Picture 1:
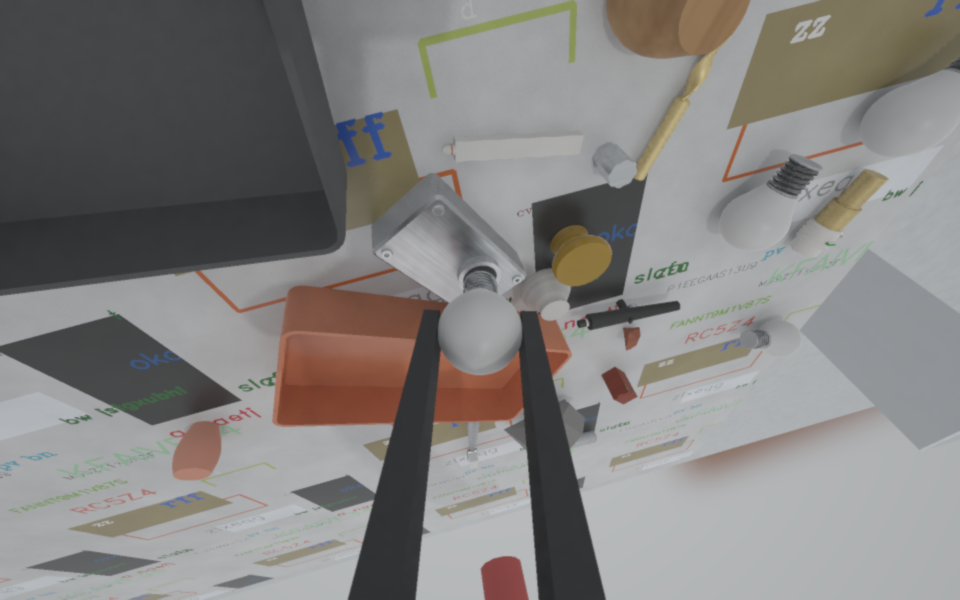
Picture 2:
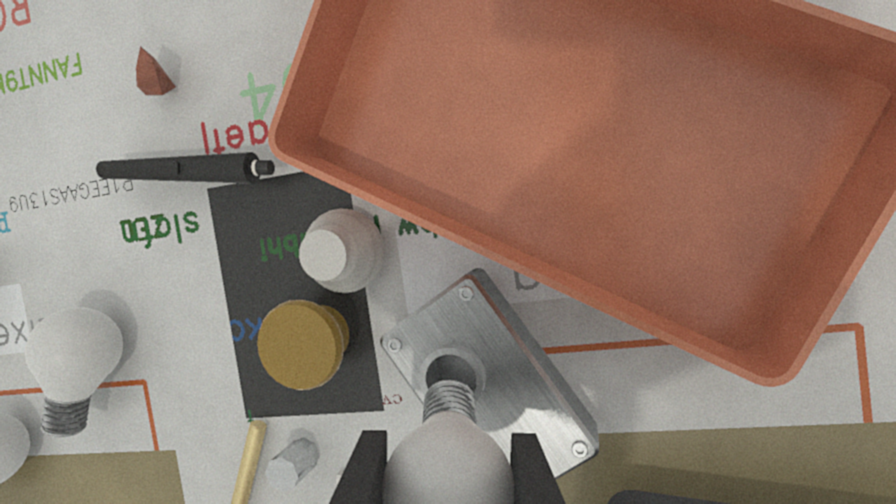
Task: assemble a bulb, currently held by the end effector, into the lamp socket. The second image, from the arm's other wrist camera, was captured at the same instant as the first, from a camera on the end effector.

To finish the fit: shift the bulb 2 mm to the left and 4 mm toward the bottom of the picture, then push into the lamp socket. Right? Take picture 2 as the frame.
No. That move goes the wrong way. Tilt the bulb's tail end 13 degrees to the left and 15 degrees toward the top of the picture, pivoting on its leading end. Move the bulb 2 mm to the left and 4 mm toward the top of the picture. Then push it straight in.

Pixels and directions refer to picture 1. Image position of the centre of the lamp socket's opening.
(480, 278)

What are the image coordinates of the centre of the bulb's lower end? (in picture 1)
(480, 285)

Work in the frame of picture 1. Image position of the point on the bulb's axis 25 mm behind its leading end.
(480, 314)

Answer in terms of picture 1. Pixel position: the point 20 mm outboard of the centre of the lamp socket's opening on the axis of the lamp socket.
(489, 307)

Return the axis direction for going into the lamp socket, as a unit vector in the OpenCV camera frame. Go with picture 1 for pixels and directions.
[-0.22, -0.72, 0.66]

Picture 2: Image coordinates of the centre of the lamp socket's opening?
(450, 380)

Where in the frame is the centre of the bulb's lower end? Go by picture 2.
(449, 400)

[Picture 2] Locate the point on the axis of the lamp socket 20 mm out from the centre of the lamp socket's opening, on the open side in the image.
(435, 401)

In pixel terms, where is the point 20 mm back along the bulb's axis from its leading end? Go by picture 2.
(449, 442)

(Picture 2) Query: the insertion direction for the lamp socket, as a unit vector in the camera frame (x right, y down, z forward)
[0.24, -0.09, 0.97]

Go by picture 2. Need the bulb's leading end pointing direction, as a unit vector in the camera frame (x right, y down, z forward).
[0.01, -0.35, 0.94]

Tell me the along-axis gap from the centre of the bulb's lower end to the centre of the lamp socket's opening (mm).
8

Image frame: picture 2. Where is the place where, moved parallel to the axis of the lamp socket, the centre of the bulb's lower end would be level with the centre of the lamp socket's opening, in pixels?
(455, 391)

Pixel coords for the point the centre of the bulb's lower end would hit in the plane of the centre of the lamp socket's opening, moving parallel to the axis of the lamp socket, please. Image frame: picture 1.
(476, 273)

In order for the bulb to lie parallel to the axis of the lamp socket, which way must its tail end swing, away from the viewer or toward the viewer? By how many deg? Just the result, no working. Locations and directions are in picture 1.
18 degrees away

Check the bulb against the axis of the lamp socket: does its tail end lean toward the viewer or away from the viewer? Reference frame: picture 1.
toward
